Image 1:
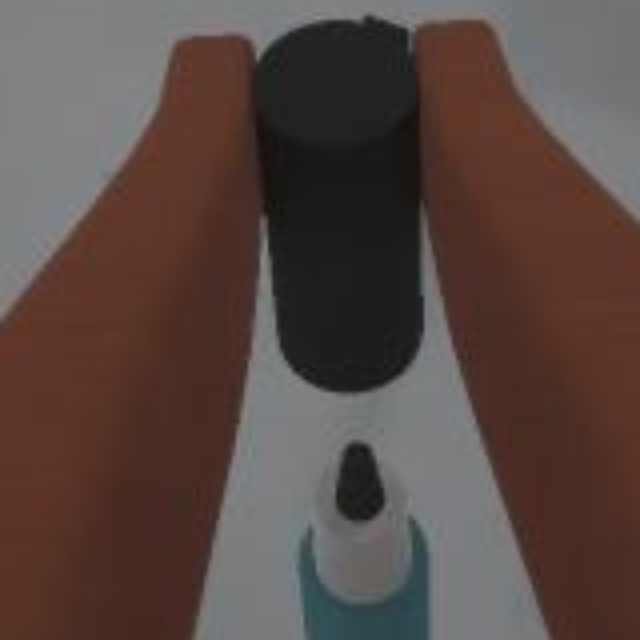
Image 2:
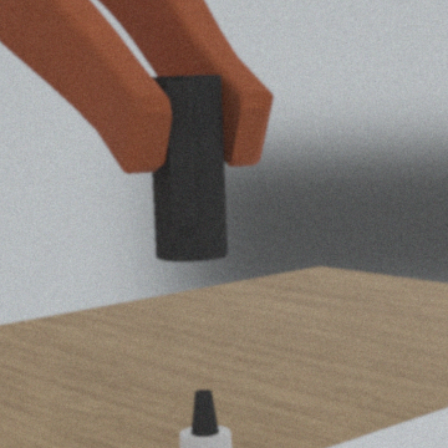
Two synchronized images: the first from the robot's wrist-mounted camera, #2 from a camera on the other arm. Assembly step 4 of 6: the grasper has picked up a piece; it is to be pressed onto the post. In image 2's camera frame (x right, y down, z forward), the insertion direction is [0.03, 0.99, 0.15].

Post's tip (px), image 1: (357, 456)
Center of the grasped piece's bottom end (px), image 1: (350, 330)
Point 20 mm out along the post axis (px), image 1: (351, 347)
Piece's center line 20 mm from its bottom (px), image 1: (342, 197)
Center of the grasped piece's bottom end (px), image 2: (192, 256)
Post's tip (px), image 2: (203, 391)
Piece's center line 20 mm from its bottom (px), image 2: (187, 155)
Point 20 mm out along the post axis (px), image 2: (199, 293)
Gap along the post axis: 26.9 mm
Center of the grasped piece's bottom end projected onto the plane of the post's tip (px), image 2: (197, 388)
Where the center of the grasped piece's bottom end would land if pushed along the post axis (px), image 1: (359, 479)
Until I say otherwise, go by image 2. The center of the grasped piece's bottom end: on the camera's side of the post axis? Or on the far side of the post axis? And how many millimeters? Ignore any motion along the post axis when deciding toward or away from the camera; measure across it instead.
2.5 mm to the far side
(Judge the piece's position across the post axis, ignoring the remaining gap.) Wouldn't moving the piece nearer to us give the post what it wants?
Yes
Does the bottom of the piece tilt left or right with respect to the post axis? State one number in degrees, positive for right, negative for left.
0
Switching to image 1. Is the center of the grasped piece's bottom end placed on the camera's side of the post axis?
Yes
